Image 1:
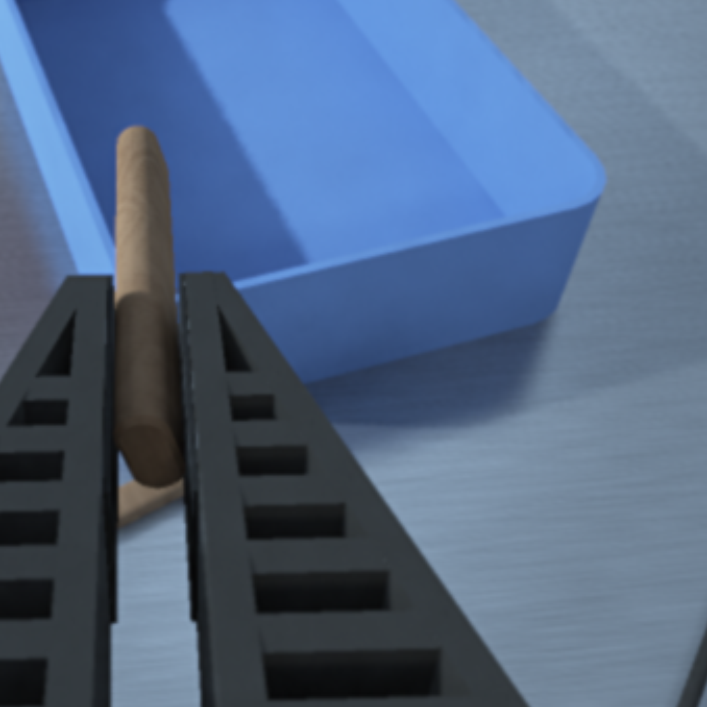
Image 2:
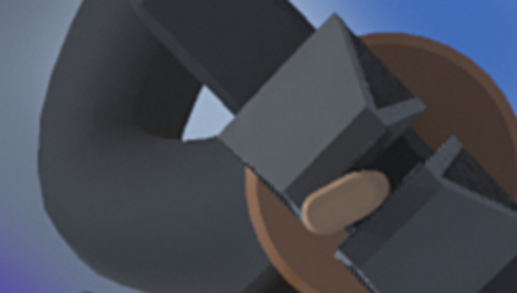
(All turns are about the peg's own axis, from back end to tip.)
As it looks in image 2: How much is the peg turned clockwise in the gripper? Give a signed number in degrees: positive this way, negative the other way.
+17
